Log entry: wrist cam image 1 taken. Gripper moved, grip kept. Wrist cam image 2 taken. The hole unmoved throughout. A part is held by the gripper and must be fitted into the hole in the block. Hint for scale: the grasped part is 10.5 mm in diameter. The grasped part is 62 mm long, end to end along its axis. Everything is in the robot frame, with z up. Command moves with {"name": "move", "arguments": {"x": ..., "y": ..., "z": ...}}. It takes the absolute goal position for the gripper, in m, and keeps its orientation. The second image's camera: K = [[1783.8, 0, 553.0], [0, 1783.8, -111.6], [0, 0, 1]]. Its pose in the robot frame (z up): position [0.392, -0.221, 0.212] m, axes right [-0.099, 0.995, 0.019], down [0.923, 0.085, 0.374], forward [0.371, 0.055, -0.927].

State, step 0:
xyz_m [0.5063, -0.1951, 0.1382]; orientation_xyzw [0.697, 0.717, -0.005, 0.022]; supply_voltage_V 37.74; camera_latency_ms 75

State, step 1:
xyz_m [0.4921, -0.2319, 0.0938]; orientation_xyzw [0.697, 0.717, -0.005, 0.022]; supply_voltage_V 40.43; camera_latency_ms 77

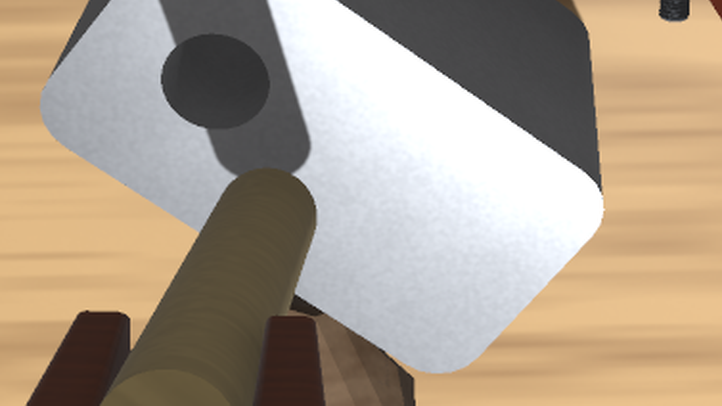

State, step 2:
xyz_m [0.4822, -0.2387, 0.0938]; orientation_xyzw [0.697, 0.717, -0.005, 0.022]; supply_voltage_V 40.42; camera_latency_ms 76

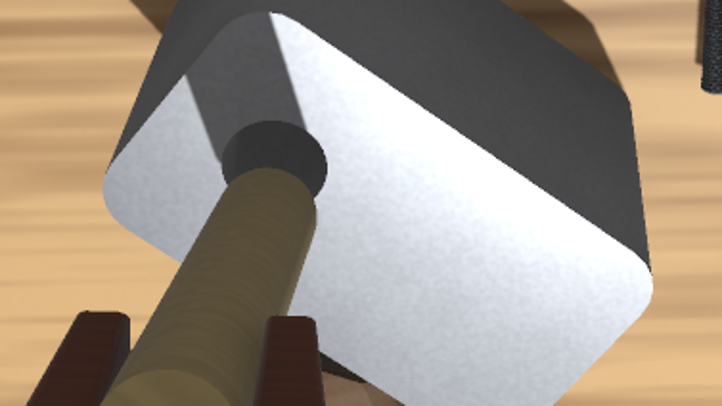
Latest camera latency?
76 ms

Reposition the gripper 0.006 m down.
{"name": "move", "arguments": {"x": 0.4822, "y": -0.2387, "z": 0.0878}}

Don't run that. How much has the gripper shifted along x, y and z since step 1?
[-0.0099, -0.0068, 0.0000]

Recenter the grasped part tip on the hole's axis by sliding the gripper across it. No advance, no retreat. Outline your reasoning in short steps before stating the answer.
Now at [0.4822, -0.2387, 0.0938]
Move by [0.0001, -0.0005, 0.0000]
x: 0.4822 + 0.0001 = 0.4823
y: -0.2387 - 0.0005 = -0.2392
z: 0.0938 + 0.0000 = 0.0938
=> {"name": "move", "arguments": {"x": 0.4823, "y": -0.2392, "z": 0.0938}}
